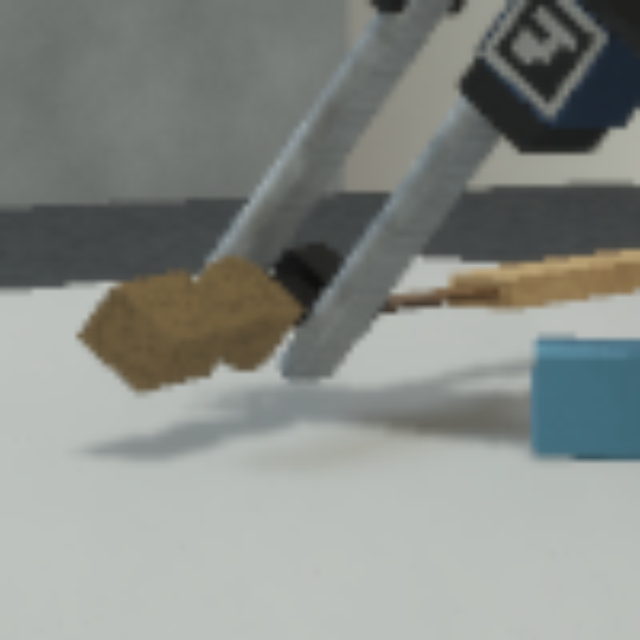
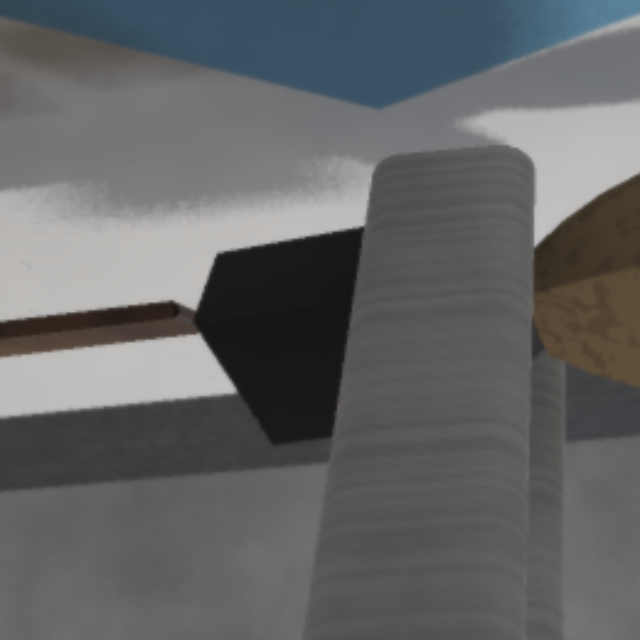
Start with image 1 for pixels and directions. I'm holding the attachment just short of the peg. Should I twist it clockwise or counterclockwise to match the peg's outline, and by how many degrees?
Counterclockwise, 38 degrees.
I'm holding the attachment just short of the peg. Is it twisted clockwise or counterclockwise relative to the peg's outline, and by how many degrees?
Clockwise, 38 degrees.
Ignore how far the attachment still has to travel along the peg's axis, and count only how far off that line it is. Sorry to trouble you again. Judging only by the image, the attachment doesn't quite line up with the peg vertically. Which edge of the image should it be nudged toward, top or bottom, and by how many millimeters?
Bottom, 3.2 mm
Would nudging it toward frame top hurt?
Yes
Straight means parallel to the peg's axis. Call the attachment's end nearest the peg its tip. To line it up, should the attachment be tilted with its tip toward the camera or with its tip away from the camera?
Tilt it 10° with its tip toward the camera.
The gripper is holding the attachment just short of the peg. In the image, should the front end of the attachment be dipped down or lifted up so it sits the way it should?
down
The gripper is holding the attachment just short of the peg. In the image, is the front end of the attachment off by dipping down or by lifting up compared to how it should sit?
up
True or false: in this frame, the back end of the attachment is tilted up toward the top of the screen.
False
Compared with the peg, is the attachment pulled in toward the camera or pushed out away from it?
Pulled in
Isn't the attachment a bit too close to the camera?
Yes
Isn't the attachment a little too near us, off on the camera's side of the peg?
Yes
